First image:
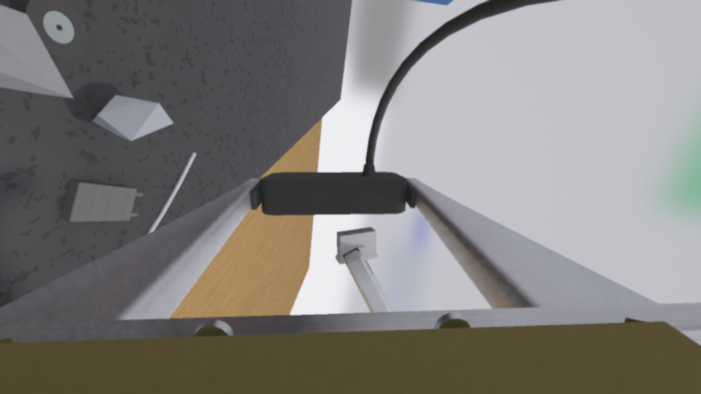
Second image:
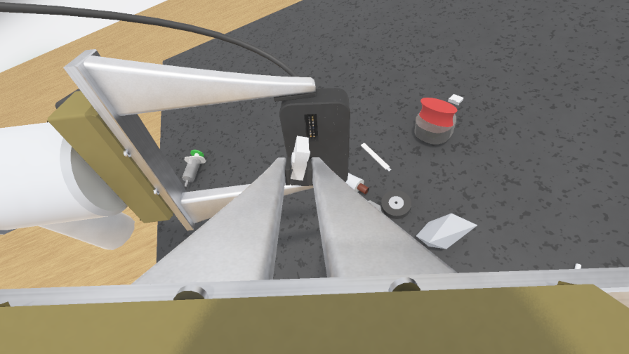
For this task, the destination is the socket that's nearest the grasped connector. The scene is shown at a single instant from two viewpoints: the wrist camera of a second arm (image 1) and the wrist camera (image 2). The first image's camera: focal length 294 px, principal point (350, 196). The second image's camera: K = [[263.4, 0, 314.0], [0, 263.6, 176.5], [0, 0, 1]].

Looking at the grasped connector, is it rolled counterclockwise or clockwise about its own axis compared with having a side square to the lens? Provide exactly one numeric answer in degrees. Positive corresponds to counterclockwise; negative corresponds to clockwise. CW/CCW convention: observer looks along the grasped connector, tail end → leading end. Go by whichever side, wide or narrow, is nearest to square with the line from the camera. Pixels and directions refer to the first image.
-21
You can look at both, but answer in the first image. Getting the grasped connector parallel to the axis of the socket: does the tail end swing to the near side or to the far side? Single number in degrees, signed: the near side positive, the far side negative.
5
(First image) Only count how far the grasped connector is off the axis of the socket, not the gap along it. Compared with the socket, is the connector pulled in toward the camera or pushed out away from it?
Pulled in
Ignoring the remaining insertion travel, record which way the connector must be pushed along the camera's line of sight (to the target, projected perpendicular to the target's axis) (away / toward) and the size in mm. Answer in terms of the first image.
Away, 7.8 mm
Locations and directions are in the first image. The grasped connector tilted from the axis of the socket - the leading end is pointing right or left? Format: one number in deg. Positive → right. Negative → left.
-1
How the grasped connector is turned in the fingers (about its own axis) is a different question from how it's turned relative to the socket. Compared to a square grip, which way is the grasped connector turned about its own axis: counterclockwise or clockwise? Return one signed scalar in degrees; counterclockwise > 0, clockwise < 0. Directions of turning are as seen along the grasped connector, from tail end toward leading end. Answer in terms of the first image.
-11
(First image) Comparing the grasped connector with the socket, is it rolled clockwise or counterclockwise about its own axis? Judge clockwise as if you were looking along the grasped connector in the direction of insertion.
clockwise
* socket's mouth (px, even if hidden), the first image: (368, 206)
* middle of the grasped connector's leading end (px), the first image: (356, 231)
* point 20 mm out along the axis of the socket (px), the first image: (368, 243)
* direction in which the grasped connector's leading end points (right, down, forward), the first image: [-0.01, -0.97, -0.26]
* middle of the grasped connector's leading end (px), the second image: (299, 149)
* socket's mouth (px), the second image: (311, 128)
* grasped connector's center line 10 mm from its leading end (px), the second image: (299, 160)
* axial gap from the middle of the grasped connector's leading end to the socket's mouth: 10.8 mm
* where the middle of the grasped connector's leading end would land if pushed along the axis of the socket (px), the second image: (300, 138)
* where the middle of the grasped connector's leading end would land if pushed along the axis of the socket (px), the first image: (356, 209)
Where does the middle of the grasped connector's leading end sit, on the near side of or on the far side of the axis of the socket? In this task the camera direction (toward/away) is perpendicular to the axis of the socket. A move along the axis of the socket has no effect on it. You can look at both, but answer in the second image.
far side
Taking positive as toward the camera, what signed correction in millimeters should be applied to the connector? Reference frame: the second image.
+7.8 mm
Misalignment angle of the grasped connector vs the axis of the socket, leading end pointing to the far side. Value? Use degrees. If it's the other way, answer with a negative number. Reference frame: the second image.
2
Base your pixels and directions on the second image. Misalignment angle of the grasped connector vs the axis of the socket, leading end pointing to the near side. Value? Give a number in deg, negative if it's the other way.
-2
